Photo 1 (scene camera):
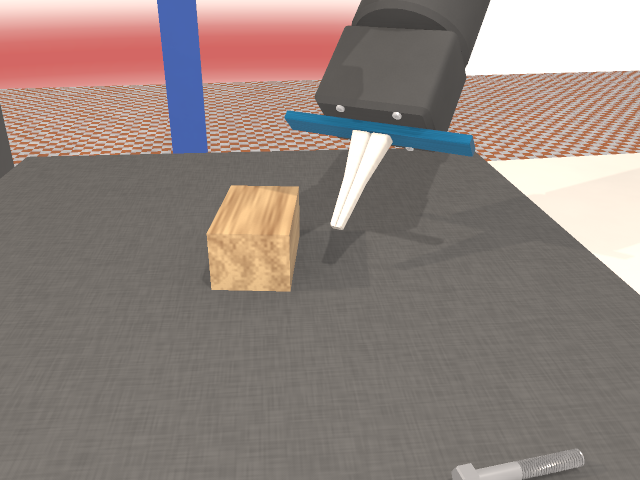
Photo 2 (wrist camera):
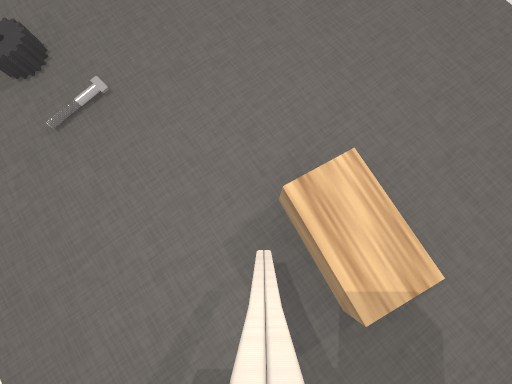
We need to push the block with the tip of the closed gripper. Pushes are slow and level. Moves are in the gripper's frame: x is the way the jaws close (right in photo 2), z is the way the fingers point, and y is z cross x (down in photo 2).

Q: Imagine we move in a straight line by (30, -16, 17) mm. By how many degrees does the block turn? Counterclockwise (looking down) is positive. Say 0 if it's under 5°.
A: -20

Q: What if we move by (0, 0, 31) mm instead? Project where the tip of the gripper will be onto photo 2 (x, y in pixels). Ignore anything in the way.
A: (262, 213)
